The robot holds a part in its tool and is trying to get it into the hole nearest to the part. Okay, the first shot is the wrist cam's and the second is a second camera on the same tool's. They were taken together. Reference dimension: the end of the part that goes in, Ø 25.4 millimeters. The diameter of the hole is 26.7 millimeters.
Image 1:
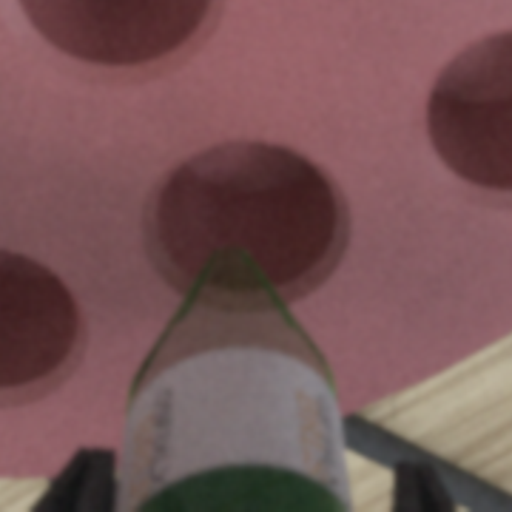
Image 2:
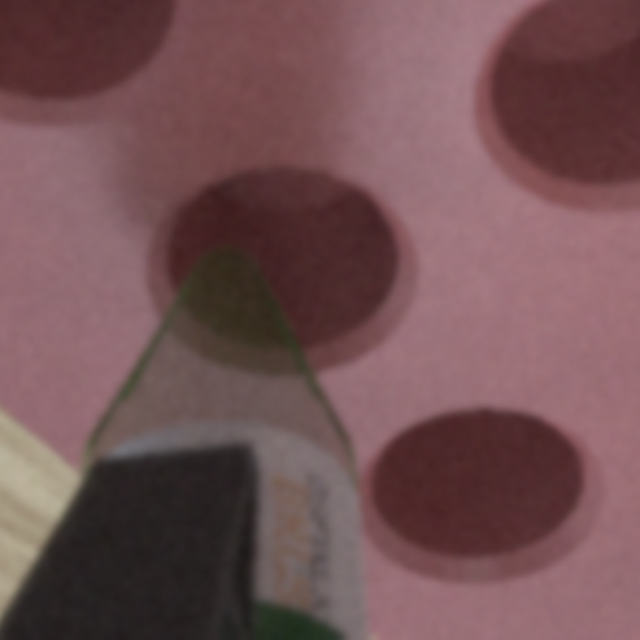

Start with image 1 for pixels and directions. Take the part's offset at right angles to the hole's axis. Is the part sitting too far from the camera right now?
Yes
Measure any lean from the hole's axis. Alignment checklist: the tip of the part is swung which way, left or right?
left
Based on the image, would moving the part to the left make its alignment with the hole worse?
Yes
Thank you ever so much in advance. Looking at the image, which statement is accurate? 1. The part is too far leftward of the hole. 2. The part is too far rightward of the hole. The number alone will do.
1
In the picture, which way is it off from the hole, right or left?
left
